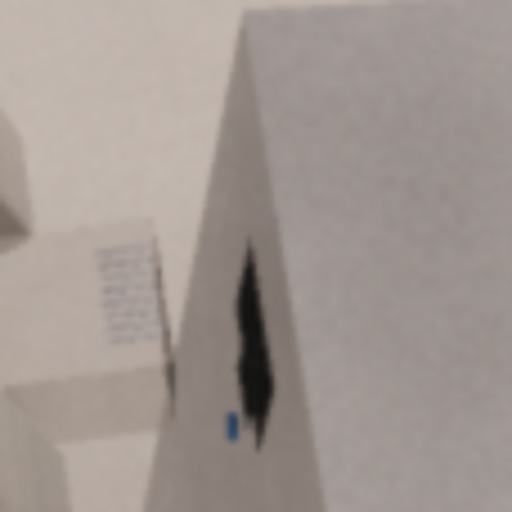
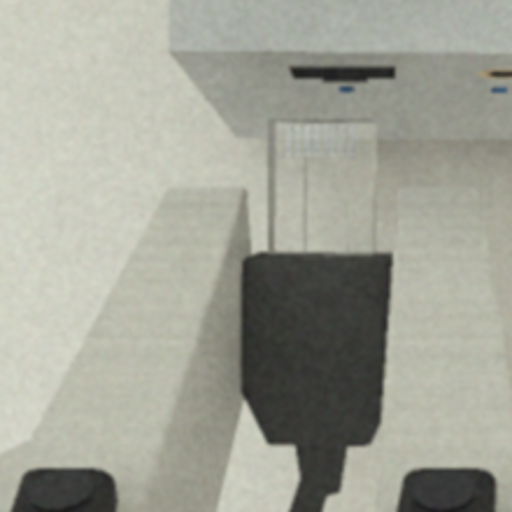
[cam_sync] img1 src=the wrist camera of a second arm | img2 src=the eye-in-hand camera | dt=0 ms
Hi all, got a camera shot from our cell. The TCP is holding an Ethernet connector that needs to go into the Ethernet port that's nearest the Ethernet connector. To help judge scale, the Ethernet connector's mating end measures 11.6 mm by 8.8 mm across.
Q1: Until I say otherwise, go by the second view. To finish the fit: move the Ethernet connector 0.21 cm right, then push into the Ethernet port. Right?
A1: Not yet. Tilt the Ethernet connector's rear end 7.5 degrees to the near side, pivoting on its tip. Then make that move, and guide it straight in.
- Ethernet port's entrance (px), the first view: (254, 346)
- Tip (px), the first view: (164, 322)
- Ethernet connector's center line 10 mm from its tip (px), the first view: (9, 344)
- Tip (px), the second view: (323, 121)
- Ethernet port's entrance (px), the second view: (343, 72)
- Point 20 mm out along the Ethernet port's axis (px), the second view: (341, 249)
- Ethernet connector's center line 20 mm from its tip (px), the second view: (322, 299)
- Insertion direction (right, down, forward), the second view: [0.00, -0.99, 0.11]
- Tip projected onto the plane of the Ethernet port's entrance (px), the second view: (324, 72)
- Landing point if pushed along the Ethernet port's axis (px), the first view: (250, 317)
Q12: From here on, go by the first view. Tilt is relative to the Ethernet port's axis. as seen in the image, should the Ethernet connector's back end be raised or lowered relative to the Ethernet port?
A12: it should be raised.
